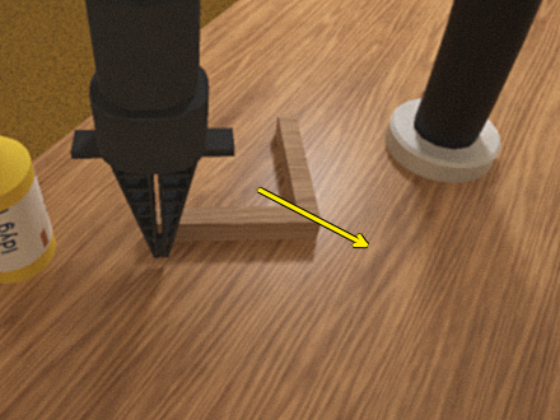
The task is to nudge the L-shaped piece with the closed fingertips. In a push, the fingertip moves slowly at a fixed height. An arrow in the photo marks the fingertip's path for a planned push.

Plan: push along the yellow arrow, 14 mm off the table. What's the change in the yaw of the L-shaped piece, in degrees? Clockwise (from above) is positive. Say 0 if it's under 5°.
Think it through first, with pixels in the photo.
The push goes from (259, 190) to (365, 244).
In the photo, it goes mostly right.
The center of mass is at (263, 195).
The push's line passes through the center of mass.
Pushing right, through the center of mass, slides it with almost no turn.
Answer: 0
